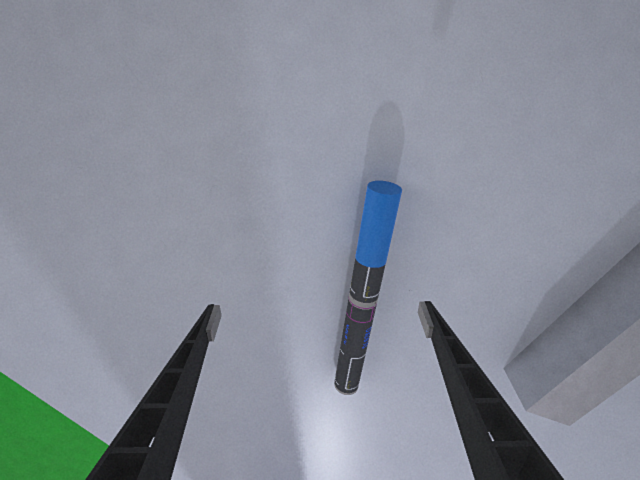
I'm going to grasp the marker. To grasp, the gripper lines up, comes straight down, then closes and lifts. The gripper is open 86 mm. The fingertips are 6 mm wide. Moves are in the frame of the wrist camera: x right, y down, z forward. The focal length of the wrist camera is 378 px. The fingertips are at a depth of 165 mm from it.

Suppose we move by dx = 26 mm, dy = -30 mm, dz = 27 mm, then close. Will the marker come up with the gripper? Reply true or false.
true

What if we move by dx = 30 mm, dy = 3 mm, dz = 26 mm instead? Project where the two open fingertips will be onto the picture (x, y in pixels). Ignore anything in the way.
(294, 305) and (464, 302)

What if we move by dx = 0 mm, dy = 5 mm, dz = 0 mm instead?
(220, 321) and (418, 318)

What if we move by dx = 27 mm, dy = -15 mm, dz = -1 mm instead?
(282, 275) and (481, 272)

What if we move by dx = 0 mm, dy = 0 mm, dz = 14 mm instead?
(228, 304) and (410, 301)

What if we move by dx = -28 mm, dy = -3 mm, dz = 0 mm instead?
(156, 302) and (354, 299)
